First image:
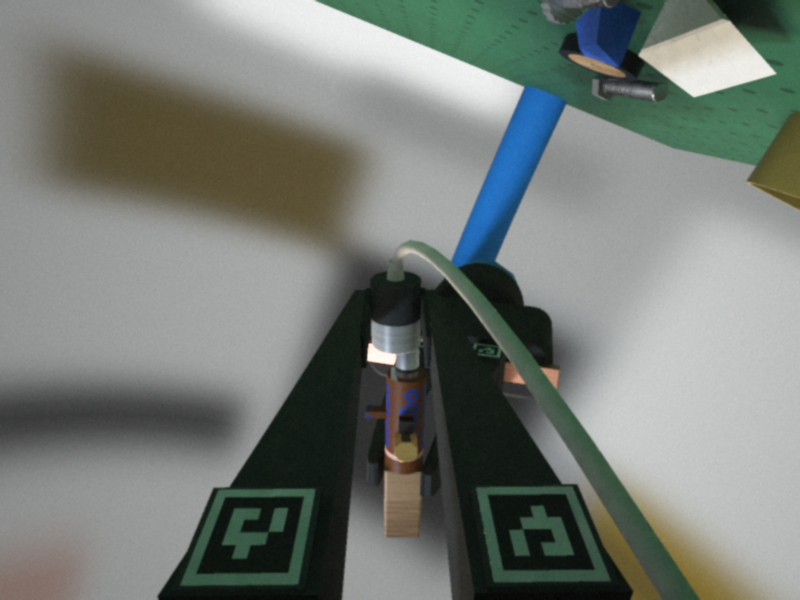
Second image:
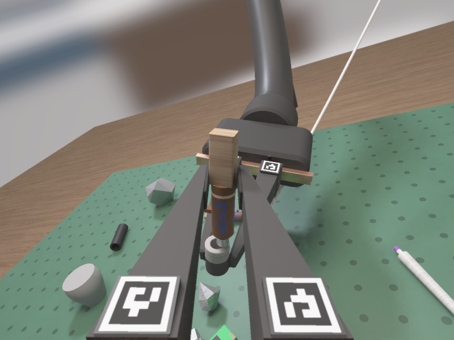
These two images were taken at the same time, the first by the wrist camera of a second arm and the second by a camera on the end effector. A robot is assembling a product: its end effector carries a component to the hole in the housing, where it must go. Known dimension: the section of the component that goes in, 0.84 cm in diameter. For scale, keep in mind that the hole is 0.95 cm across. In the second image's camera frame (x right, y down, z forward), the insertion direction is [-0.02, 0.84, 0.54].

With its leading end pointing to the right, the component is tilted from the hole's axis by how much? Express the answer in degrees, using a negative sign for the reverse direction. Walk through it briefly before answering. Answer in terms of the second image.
Leading end at [222, 242]
50 mm back along its center line: [223, 176]
If it were straight, that would be at [223, 180]
The difference has a component of 0.2 px to the left
At about 1.75 px/mm, that's 0.2 / 1.75 = 0.1 mm
Its back end leans asin(0.1 / 50) = 0° that way
Answer: 0
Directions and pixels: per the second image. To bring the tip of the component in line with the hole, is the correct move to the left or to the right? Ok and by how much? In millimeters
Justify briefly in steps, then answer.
Leading end at [222, 242], hole at [217, 243]
Gap along the axis ≈ 2.6 mm
Pushed straight in, it lands at [222, 245]
Its miss has a component of 5.4 px to the right
Scale that way ≈ 1.49 px/mm
Offset = 5.4 / 1.49 = 3.6 mm
Answer: left, 3.6 mm
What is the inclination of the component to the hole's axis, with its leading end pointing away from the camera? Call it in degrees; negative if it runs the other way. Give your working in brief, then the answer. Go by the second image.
If it were straight, the component would be seen about 42° from end-on
It's seen about 48° from end-on
Its back end leans 48 - 42 = 6° further from the camera, so its leading end points nearer to the camera
Answer: -6
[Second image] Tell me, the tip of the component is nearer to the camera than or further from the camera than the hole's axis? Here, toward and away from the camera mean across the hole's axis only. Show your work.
The second image: leading end at [222, 242], hole at [217, 243]
The first image: leading end at [407, 349], hole at [396, 343]
Let g be the gap along the axis, d the offset away from the second image's camera, and s the offset to the right in the second image
s ≈ 3.6 mm
In the second image it looks 0.4 mm out along the axis: 0.67 g + 0.74 d - 0.01 s = 0.4
In the first image it looks 2.0 mm out along the axis: 0.89 g + 0.44 d + 0.14 s = 2.0
Solving: g = 2.5 mm, d = -1.7 mm
Answer: nearer
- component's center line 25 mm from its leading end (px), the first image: [405, 411]
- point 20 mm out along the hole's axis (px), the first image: [396, 392]
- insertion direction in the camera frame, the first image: [0.00, -0.93, -0.38]
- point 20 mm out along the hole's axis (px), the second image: [217, 221]
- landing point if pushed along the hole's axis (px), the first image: [407, 342]
